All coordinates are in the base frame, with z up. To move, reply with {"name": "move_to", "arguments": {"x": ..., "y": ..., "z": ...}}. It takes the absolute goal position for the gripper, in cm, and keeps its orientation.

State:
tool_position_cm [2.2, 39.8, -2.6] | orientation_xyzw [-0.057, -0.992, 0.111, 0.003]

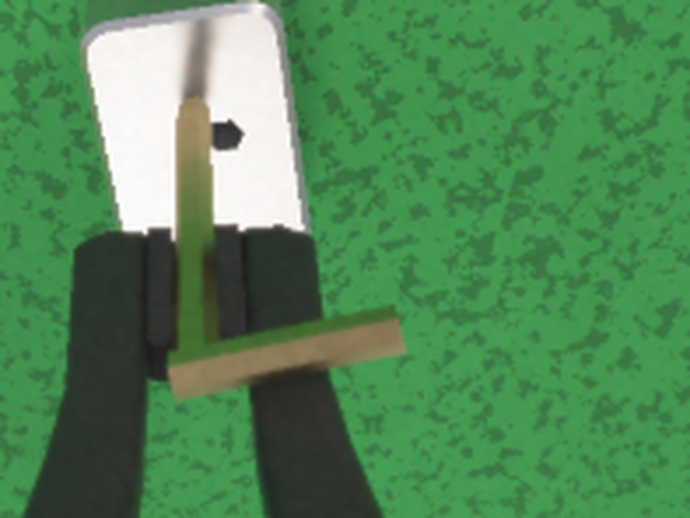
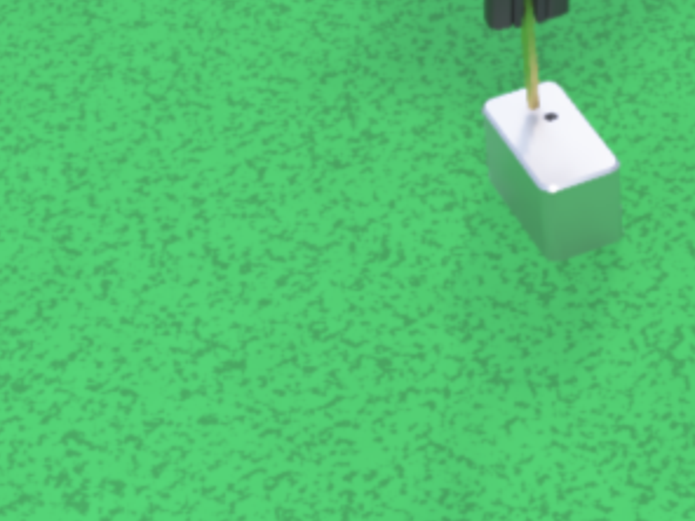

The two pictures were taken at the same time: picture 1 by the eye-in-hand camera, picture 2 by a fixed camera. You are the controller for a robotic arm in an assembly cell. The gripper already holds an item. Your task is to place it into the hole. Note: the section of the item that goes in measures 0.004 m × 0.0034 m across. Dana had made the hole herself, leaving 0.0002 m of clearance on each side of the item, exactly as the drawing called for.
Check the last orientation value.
[-0.057, -0.992, 0.111, 0.003]
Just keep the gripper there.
{"name": "move_to", "arguments": {"x": 2.2, "y": 39.8, "z": -2.6}}
